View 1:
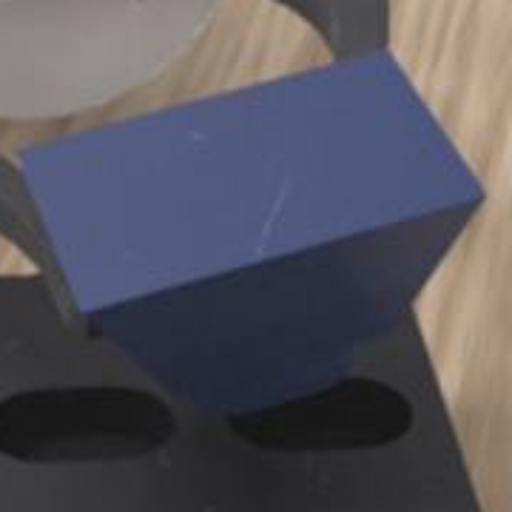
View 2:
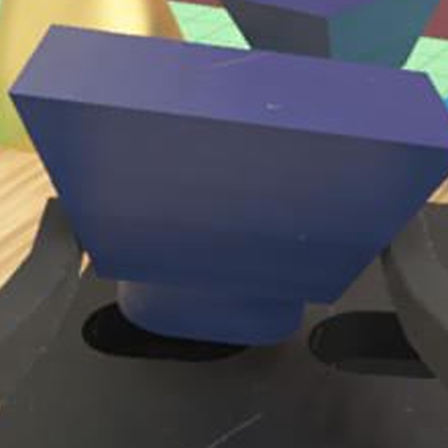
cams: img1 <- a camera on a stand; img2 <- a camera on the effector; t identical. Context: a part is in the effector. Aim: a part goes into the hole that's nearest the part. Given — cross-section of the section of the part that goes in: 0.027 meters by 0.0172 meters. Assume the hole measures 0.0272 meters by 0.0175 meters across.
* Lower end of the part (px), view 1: (267, 365)
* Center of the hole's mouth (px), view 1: (319, 413)
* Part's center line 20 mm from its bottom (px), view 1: (254, 257)
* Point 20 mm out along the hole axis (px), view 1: (327, 294)
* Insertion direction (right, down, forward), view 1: [-0.05, 0.93, 0.36]
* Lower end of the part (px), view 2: (209, 314)
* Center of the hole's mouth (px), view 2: (170, 328)
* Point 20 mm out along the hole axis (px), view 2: (161, 208)
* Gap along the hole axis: 5.5 mm
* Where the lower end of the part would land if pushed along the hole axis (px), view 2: (211, 346)
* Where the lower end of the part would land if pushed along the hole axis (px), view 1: (265, 397)
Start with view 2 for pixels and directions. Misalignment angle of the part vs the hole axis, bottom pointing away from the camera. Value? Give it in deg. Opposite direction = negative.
-4
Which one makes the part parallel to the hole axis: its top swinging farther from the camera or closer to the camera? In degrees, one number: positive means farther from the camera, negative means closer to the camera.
-4
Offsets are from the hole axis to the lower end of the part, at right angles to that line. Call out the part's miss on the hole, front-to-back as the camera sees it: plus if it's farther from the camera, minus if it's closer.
-6.1 mm
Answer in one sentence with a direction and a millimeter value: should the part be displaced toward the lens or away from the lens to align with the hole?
It should be displaced 6.1 mm away from the lens.
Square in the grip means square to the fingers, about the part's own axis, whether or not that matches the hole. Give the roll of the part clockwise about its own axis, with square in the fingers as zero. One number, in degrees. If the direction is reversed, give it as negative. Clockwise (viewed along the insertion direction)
0
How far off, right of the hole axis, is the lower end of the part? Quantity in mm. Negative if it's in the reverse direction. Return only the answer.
5.9
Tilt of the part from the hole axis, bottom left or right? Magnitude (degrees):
10° left
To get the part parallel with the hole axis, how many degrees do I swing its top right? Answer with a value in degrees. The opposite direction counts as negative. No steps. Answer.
-10
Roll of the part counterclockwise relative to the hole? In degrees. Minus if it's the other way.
11
